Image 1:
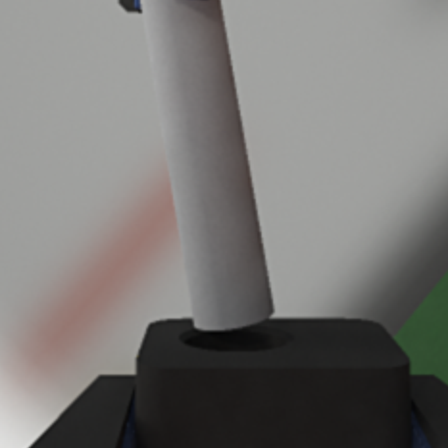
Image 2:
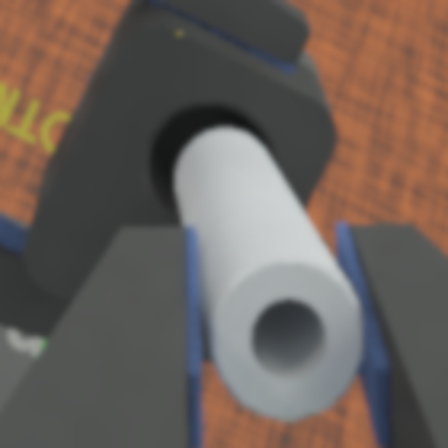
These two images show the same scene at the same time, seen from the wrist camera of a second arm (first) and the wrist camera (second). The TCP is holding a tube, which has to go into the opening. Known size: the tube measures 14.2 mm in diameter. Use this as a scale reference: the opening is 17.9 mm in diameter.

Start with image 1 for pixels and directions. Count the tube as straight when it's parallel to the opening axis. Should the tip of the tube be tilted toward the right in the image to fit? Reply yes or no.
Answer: no
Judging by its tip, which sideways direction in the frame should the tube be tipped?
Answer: Left
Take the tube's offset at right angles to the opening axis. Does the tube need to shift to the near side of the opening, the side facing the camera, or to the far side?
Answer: near
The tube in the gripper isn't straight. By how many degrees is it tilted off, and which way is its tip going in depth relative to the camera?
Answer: 2°, tip away from the camera
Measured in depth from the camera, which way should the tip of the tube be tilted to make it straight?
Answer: Toward the camera
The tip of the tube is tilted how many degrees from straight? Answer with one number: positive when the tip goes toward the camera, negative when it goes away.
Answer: -2°
